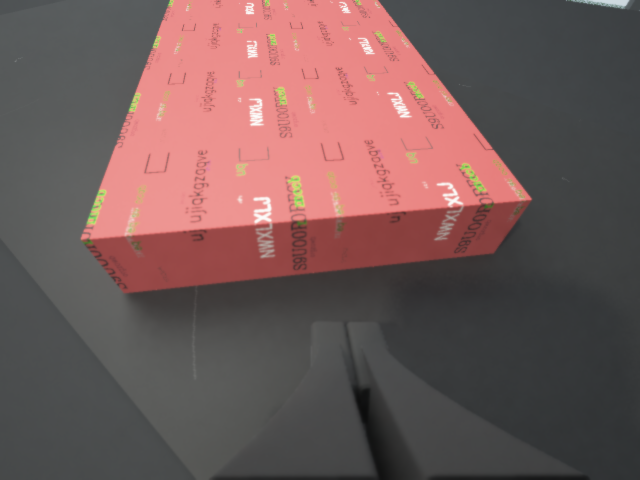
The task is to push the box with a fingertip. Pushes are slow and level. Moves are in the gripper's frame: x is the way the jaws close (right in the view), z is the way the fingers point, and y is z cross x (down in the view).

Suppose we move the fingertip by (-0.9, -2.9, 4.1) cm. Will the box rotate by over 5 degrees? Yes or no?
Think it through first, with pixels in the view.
The push goes from (345, 336) to (313, 203).
In the view, it goes mostly up.
The center of mass is at (292, 96).
The push's line passes through the center of mass.
Pushing up, through the center of mass, slides it with almost no turn.
Answer: No
